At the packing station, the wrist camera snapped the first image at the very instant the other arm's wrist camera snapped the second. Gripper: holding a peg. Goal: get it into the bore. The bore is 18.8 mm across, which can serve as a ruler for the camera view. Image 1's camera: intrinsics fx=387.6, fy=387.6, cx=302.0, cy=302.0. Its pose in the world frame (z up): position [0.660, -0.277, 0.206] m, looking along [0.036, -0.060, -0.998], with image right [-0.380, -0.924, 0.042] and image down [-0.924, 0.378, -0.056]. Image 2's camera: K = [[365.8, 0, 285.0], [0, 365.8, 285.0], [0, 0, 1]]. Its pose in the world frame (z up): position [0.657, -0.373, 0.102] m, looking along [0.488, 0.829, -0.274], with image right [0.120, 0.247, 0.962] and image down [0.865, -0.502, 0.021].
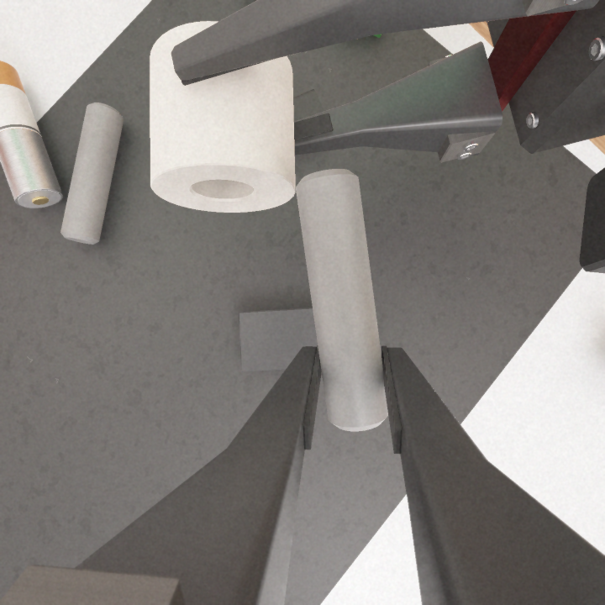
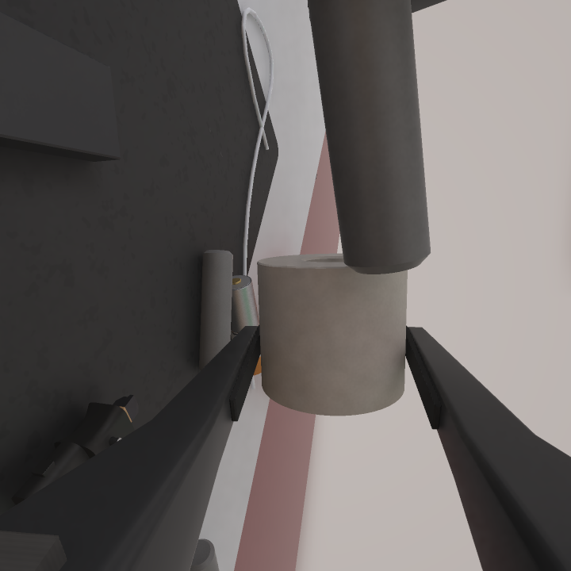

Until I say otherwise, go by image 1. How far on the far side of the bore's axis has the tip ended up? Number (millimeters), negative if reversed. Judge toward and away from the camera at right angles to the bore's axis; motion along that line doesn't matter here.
-16
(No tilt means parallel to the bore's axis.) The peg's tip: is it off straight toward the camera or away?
Toward, by 6.6°.
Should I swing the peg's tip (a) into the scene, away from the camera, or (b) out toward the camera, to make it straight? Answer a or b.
a
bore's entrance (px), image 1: (223, 191)
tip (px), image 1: (325, 176)
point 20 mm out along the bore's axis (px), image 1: (224, 255)
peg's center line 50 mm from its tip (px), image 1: (349, 353)
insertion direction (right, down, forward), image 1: [-0.02, -1.00, 0.05]
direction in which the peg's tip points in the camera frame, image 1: [-0.14, -0.99, -0.07]
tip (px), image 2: (387, 265)
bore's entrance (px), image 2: (335, 258)
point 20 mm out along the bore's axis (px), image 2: (334, 190)
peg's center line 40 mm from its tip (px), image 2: (363, 53)
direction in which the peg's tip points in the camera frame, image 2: [0.17, 0.96, 0.24]
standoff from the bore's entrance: 1 mm
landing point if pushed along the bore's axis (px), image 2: (386, 271)
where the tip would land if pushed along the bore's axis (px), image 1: (325, 171)
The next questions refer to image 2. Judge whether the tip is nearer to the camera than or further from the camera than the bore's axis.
nearer
